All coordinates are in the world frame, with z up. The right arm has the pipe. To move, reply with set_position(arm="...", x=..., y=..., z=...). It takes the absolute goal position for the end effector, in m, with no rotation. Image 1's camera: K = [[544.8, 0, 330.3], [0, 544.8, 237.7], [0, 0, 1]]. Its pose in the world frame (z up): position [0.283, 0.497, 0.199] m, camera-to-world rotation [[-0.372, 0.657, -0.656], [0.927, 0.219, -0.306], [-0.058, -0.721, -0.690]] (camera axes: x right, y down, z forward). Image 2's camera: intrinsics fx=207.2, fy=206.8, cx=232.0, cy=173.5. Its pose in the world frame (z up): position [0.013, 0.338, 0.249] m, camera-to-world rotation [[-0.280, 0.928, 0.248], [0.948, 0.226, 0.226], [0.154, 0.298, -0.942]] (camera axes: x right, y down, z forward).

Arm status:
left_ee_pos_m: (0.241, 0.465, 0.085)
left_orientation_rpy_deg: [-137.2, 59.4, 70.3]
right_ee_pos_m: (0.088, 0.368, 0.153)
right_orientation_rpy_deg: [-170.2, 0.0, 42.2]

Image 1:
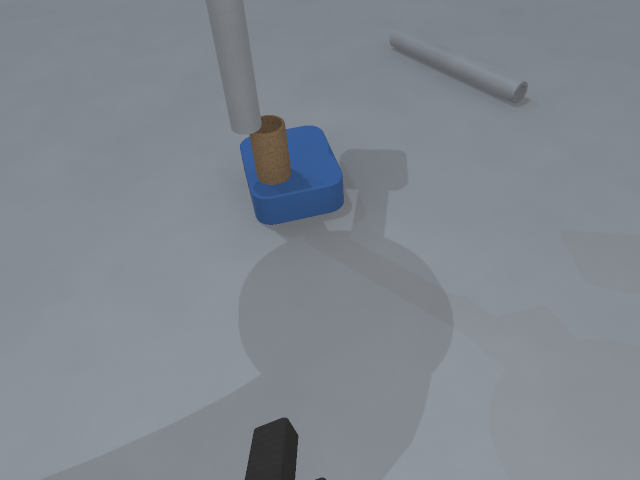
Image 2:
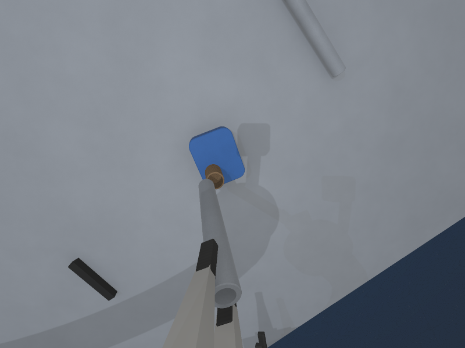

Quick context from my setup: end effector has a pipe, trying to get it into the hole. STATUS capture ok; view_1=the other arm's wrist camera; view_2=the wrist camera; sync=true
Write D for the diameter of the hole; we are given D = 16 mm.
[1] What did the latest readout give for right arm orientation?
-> [-170.2, 0.0, 42.2]
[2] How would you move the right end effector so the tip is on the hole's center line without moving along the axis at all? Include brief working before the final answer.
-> Now at (0.088, 0.368, 0.153)
Move by (-0.007, 0.008, 0.000)
x: 0.088 - 0.007 = 0.081
y: 0.368 + 0.008 = 0.376
z: 0.153 + 0.000 = 0.153
=> set_position(arm="right", x=0.081, y=0.376, z=0.153)
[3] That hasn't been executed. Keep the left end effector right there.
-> set_position(arm="left", x=0.241, y=0.465, z=0.085)
